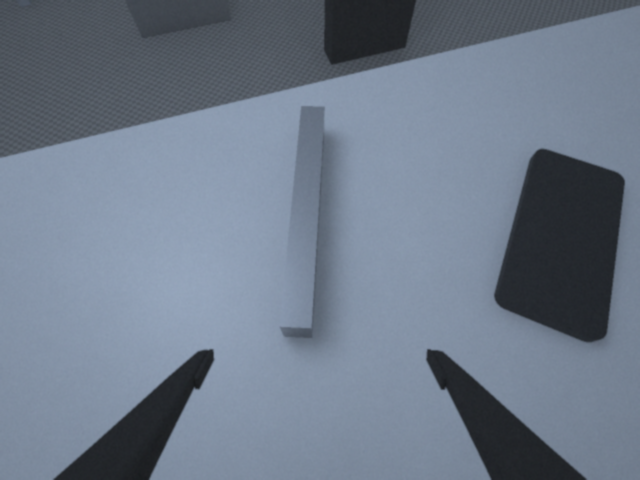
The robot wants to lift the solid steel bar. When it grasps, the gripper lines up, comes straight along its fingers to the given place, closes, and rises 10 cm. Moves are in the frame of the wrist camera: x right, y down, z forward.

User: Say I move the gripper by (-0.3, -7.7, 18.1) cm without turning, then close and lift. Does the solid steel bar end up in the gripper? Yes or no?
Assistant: Yes

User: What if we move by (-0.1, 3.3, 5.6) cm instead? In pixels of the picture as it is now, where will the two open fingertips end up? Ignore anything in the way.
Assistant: (243, 383) and (395, 383)

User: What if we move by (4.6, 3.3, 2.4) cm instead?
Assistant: (332, 411) and (513, 411)
